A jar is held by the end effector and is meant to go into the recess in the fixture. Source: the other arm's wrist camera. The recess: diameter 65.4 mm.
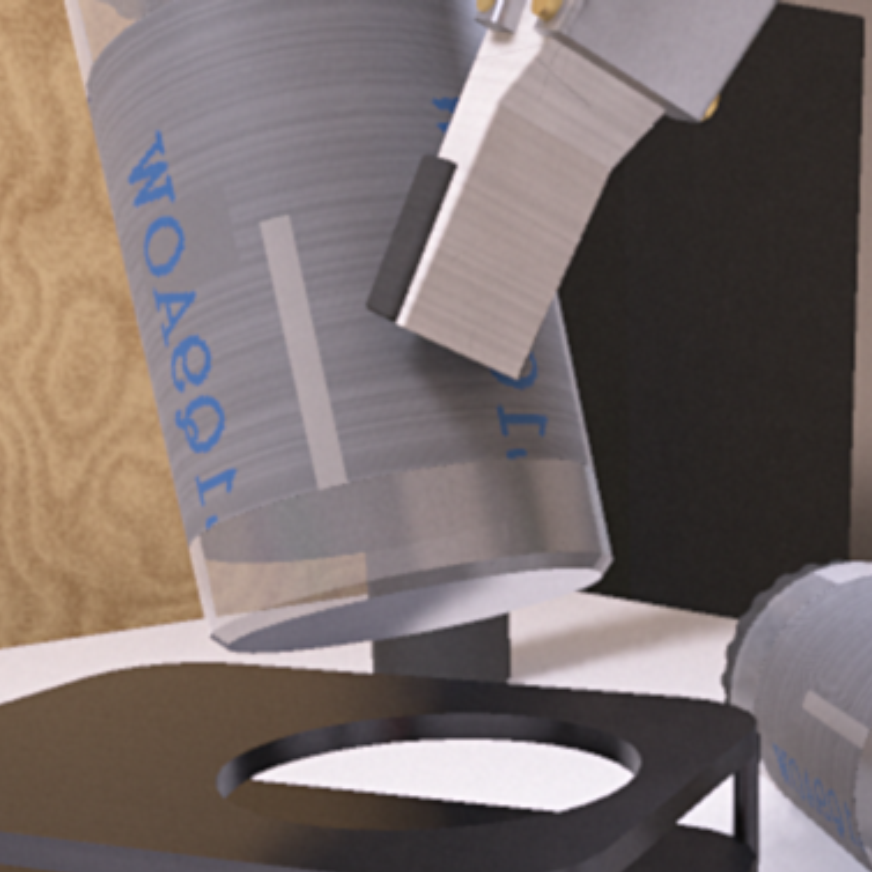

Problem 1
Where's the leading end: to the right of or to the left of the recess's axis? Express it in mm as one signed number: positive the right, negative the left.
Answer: -0.8

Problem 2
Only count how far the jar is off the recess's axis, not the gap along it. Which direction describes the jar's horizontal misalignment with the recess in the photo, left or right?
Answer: Left

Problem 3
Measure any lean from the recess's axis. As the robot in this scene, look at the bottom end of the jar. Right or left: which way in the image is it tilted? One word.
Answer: right

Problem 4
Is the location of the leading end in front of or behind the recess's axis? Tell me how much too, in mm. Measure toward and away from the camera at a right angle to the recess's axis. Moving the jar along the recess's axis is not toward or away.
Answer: Behind, 1.4 mm

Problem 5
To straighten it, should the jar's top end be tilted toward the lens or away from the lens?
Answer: Toward the lens, 17 degrees.

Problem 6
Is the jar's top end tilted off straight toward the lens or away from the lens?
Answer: Away from the lens, 17 degrees.

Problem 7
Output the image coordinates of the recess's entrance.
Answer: (431, 764)

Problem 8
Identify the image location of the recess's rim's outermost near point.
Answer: (435, 828)

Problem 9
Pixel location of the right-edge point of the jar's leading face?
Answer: (600, 577)

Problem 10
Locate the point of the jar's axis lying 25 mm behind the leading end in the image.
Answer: (381, 449)

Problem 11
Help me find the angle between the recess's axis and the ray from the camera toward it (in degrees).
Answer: 74°

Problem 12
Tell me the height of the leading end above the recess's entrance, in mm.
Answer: 23.5 mm

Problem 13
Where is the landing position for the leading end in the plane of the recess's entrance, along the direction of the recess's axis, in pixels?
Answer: (426, 762)

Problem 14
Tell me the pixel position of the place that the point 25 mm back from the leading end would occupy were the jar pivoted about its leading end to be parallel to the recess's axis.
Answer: (406, 443)
